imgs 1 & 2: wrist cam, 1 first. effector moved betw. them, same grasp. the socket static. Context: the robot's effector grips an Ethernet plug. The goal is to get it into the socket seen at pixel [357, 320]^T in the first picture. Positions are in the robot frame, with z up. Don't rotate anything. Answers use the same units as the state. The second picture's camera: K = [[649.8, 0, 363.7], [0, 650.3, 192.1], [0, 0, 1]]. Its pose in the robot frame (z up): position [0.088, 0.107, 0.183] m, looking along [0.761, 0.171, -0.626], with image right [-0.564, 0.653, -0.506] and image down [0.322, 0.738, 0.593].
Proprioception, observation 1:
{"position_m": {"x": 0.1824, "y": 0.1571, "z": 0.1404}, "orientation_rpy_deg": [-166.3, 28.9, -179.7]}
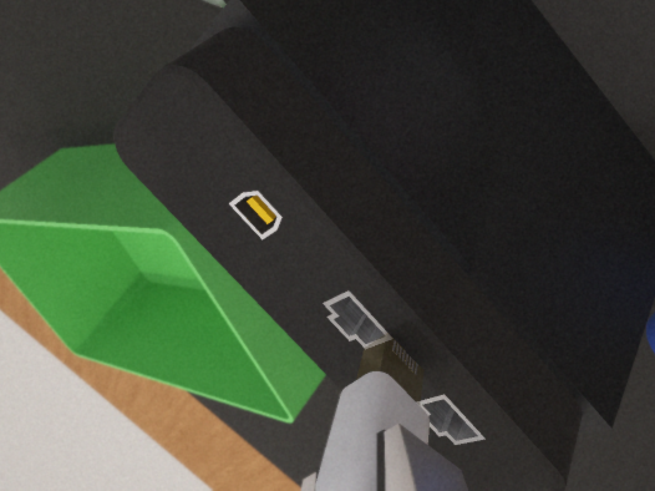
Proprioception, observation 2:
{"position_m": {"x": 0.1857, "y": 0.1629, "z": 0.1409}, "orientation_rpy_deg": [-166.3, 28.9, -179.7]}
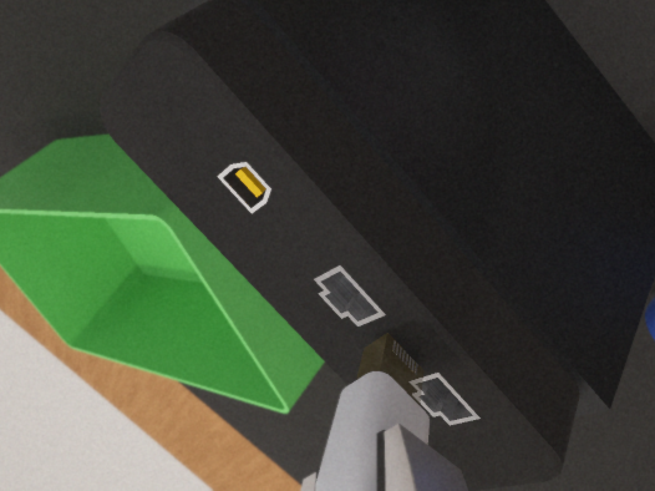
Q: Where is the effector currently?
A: {"x": 0.1857, "y": 0.1629, "z": 0.1409}

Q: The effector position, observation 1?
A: {"x": 0.1824, "y": 0.1571, "z": 0.1404}
